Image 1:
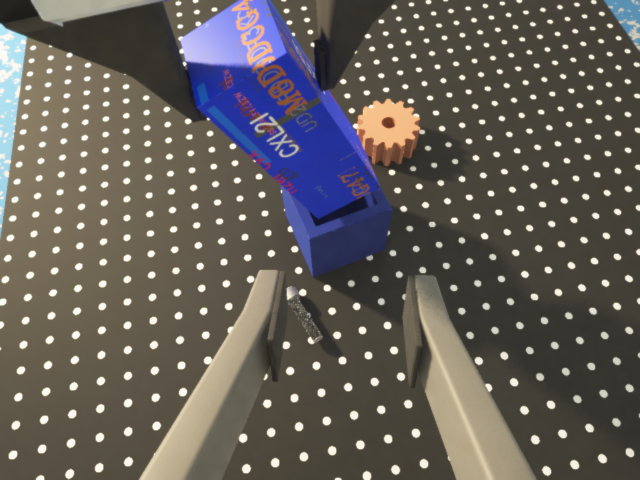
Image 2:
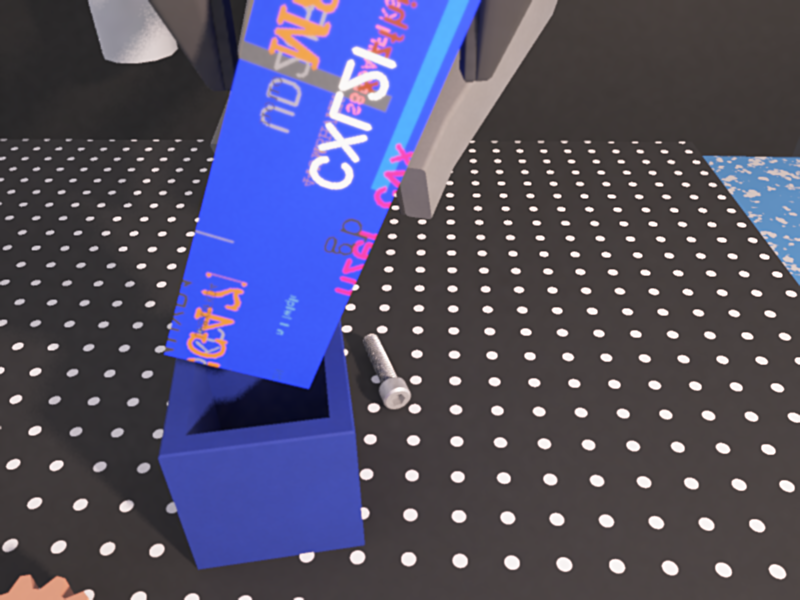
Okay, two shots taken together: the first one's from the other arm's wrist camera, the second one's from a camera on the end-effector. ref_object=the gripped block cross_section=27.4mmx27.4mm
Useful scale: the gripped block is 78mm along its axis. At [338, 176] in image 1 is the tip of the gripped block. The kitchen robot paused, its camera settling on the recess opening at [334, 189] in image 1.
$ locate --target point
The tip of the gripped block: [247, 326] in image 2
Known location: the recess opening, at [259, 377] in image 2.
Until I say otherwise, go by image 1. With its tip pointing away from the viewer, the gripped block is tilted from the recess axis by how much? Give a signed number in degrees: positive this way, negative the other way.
7
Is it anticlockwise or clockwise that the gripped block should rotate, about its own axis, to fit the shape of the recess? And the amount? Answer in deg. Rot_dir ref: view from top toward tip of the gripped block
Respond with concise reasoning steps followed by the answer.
Across its tip, its midline runs from [308, 191] to [368, 160]
Matched to the recess, that would run from [309, 194] to [367, 157]
So it's rolled about 5° clockwise
So: anticlockwise, 5°
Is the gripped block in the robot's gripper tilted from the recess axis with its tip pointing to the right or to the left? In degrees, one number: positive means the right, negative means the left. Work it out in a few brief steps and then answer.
Tip at [338, 176]
50 mm back along its center line: [279, 105]
If it were straight, that would be at [339, 82]
The difference has a component of 59.6 px to the left
At about 3.19 px/mm, that's 59.6 / 3.19 = 18.7 mm
Its top leans asin(18.7 / 50) = 22° that way, so its tip points to the right
So: 22
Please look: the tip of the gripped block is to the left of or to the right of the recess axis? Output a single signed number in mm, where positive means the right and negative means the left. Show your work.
Tip at [338, 176], recess at [334, 189]
Gap along the axis ≈ 12.3 mm
Pushed straight in, it lands at [338, 192]
Its miss has a component of 4.0 px to the right
Scale that way ≈ 2.36 px/mm
Offset = 4.0 / 2.36 = 1.7 mm
So: 1.7
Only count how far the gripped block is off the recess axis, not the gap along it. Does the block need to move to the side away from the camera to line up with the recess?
Yes
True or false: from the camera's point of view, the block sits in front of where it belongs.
True
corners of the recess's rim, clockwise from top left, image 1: [291, 174], [350, 154], [378, 203], [315, 226]
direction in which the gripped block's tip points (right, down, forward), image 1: [0.39, 0.33, 0.86]
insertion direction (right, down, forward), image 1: [0.02, 0.47, 0.88]
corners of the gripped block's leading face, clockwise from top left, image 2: [192, 269], [314, 303], [308, 389], [163, 354]
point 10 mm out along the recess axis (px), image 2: [252, 341]
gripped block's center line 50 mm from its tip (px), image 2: [323, 103]
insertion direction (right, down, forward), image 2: [0.02, 0.80, 0.60]
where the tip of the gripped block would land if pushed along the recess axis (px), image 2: [256, 370]
